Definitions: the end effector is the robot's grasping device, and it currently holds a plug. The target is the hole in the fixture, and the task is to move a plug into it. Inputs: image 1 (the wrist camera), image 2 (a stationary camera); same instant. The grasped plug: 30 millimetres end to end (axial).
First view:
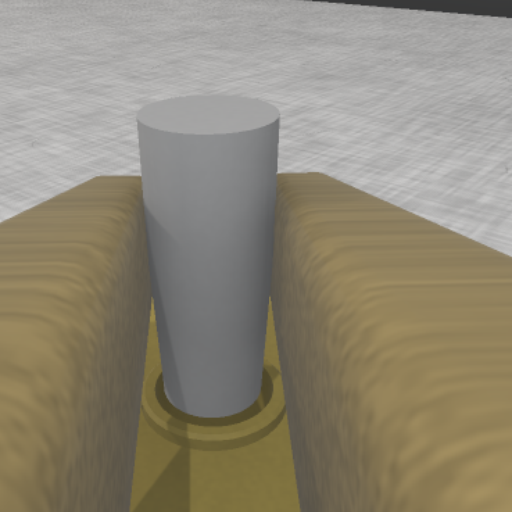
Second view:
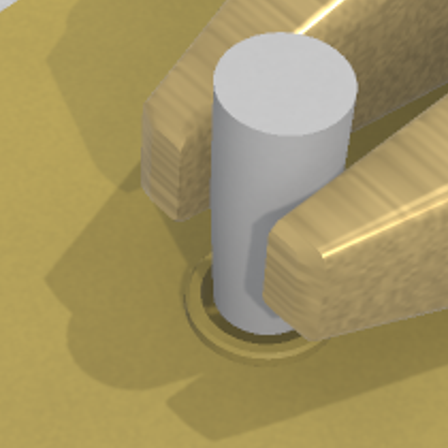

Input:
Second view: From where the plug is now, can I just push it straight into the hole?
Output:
Yes. It's lined up and straight, so slide it straight in.
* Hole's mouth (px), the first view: [214, 385]
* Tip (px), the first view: [212, 384]
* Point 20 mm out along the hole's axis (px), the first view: [211, 214]
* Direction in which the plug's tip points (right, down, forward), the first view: [0.01, 0.93, 0.37]
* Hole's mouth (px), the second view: [263, 293]
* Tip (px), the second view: [265, 293]
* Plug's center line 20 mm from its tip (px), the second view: [278, 157]
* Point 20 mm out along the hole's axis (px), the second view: [276, 158]
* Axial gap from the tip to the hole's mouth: 0 mm
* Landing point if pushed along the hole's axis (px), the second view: [265, 294]
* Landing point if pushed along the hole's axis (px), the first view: [212, 386]
